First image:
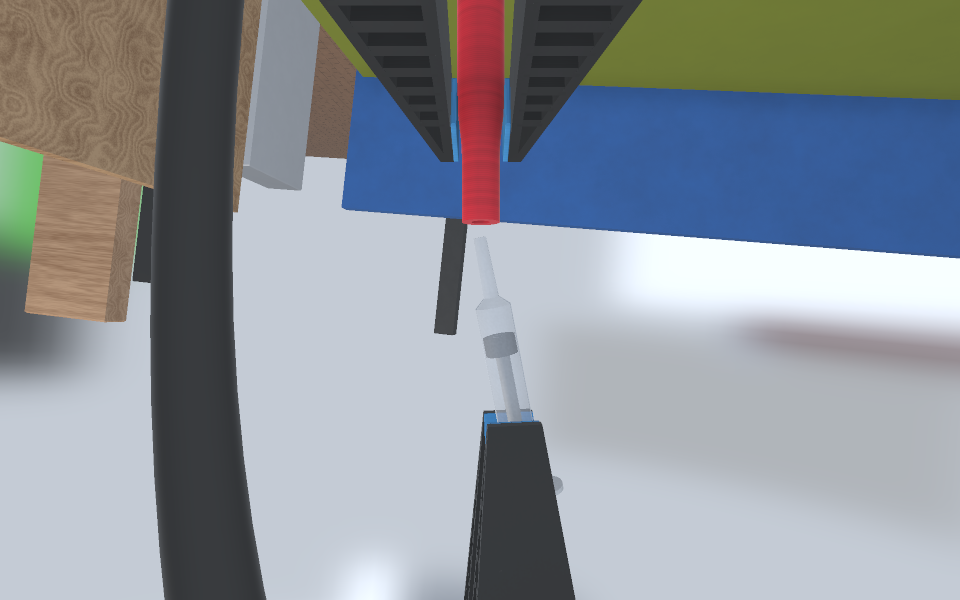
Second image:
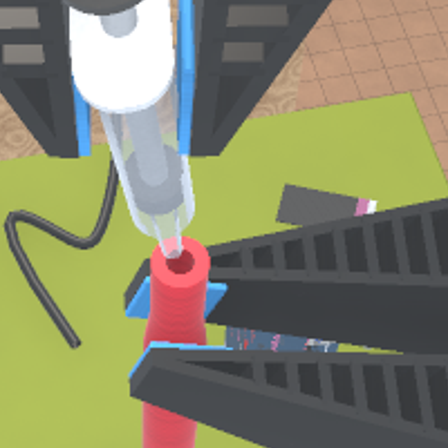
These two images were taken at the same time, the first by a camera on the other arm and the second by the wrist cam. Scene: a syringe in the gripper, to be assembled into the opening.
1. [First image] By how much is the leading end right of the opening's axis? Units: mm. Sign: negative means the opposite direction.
-0.4

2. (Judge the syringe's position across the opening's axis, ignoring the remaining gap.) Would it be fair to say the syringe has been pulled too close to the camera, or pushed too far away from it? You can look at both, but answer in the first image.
pushed

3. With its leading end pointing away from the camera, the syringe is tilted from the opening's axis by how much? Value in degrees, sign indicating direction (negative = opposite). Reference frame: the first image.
-7

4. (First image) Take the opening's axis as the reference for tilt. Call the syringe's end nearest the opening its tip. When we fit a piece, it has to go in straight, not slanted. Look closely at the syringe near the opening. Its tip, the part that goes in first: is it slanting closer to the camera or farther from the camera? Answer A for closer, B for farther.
A

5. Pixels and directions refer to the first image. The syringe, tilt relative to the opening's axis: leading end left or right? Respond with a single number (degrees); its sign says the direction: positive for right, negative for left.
-11
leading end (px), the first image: (479, 237)
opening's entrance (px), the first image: (480, 222)
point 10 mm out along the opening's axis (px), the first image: (480, 253)
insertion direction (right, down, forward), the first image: [0.00, -1.00, 0.02]
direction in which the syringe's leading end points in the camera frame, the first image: [-0.19, -0.98, -0.10]
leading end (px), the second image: (172, 248)
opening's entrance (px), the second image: (180, 261)
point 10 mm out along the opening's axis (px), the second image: (181, 235)
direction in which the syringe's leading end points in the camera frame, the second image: [0.11, 0.13, 0.99]
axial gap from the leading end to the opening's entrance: 4.6 mm
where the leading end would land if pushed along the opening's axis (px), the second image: (171, 260)
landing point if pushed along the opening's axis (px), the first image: (479, 223)

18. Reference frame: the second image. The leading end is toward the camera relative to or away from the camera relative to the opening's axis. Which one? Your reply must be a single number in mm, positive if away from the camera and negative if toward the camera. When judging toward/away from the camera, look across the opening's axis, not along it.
0.2

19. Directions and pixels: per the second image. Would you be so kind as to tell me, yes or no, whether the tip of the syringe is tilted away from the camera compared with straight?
Yes

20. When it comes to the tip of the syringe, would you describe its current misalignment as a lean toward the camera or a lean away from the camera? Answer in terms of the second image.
Away

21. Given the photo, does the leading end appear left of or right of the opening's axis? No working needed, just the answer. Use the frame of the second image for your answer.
left

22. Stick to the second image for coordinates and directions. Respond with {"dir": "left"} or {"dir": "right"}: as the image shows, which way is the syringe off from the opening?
{"dir": "left"}
